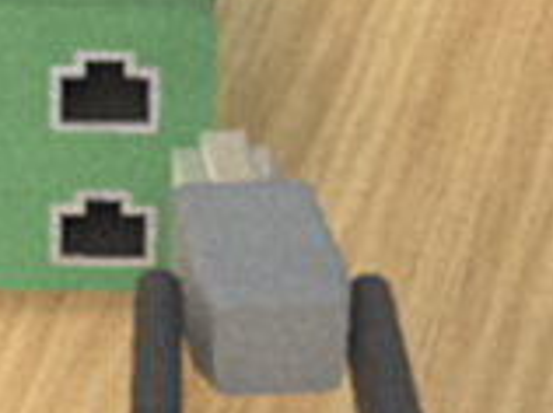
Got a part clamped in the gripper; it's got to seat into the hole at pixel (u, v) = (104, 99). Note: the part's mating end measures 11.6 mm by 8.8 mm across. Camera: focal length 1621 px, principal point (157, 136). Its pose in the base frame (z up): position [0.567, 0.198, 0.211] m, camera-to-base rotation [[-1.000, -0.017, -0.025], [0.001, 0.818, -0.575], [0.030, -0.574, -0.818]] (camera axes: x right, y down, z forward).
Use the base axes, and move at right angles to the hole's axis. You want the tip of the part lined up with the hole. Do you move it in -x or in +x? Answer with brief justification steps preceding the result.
Move right ≈ -14.2 mm, along [-1.00, -0.03, 0.06]
Move away from the camera ≈ -2.4 mm, along [-0.07, 0.51, -0.86]
x: -14.2 × -1.0 + -2.4 × -0.07 = 14.4 mm
=> +x
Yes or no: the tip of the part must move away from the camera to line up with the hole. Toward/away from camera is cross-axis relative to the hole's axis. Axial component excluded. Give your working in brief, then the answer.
Tip at (220, 171), hole at (104, 99)
Gap along the axis ≈ 17.9 mm
Pushed straight in, it lands at (213, 112)
Its miss has a component of 16.8 px away from the camera
Scale that way ≈ 7.05 px/mm
Offset = 16.8 / 7.05 = 2.4 mm
=> No
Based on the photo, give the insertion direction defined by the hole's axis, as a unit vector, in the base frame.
[0.00, -0.86, -0.51]
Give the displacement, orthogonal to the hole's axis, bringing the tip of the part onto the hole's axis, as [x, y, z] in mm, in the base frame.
[14.3, -0.7, 1.3]
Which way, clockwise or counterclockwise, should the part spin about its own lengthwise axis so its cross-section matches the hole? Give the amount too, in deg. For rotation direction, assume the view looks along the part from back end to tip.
0°
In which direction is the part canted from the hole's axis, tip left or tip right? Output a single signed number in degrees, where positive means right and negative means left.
-5
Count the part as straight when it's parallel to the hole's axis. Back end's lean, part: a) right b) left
a
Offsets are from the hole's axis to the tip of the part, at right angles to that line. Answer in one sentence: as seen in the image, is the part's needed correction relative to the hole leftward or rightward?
Its needed correction is leftward.
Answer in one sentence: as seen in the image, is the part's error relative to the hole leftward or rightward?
Its error is rightward.
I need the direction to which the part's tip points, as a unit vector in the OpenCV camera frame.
[-0.11, -0.41, 0.91]
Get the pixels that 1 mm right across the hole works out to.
7.7
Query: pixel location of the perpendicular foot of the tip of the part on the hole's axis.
(102, 158)
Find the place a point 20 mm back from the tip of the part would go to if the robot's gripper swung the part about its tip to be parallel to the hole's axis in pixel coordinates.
(230, 251)
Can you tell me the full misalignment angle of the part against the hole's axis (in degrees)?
5
